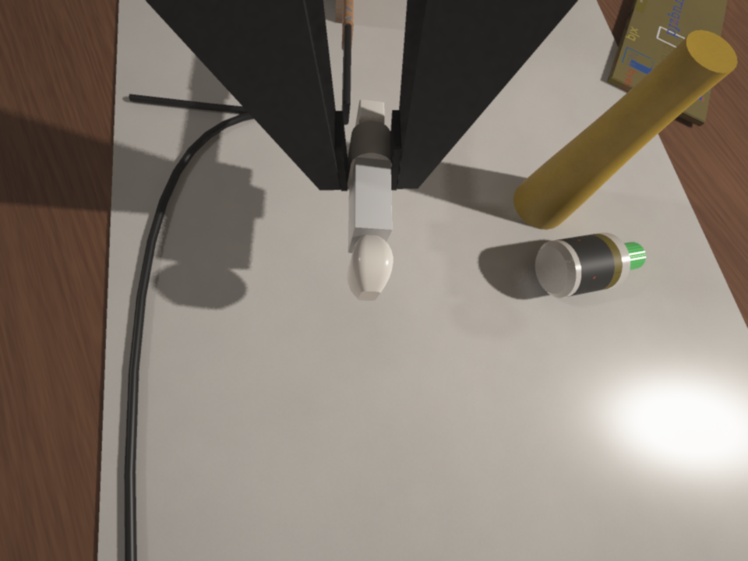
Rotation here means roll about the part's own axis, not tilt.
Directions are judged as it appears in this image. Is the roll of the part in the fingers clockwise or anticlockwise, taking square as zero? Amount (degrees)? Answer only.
clockwise, 9 deg
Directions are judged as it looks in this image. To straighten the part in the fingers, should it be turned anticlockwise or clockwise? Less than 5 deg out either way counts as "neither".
anticlockwise
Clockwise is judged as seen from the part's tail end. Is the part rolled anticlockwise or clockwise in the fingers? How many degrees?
clockwise, 9 deg
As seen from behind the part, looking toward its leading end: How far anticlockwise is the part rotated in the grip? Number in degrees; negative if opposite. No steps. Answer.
-9
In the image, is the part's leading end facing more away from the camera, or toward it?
away
